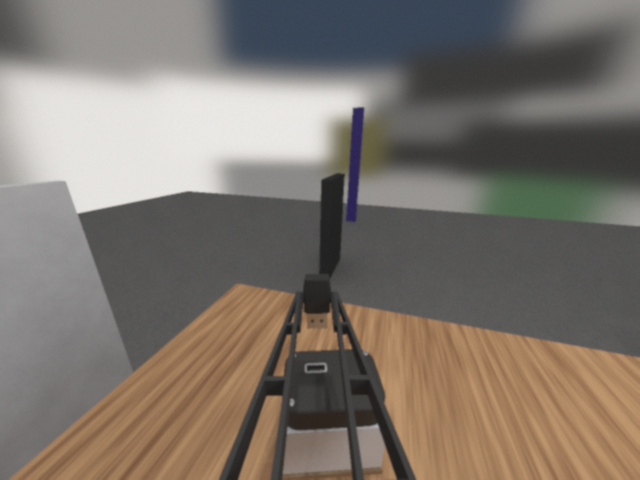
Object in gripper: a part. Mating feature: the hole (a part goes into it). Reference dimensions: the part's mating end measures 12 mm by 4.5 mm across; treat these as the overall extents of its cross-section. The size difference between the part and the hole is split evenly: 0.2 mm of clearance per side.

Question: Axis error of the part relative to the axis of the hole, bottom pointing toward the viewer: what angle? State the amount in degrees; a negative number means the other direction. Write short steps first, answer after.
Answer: If it were straight, the part would be seen about 49° from end-on
It's seen about 50° from end-on
Its top leans 50 - 49 = 1° away from the viewer, so its bottom points toward the viewer
Final answer: 1
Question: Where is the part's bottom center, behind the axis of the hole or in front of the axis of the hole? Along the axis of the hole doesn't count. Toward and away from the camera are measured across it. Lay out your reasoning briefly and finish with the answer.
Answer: Bottom at (317, 326), hole at (315, 367)
Gap along the axis ≈ 38.8 mm
Pushed straight in, it lands at (316, 374)
Its miss has a component of 6.2 px toward the viewer
Scale that way ≈ 1.31 px/mm
Offset = 6.2 / 1.31 = 4.7 mm
Final answer: in front
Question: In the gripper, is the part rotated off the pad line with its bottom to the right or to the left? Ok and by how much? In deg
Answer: 0°
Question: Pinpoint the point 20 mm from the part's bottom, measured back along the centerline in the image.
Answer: (317, 297)
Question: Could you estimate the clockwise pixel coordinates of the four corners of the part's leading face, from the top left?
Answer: (307, 323), (326, 323), (327, 328), (306, 329)
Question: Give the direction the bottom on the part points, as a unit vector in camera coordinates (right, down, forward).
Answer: [0.00, 0.94, 0.34]
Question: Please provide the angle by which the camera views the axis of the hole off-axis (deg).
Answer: 41
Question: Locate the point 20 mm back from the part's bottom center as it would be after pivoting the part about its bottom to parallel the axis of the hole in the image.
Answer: (317, 297)
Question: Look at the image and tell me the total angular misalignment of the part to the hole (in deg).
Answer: 1
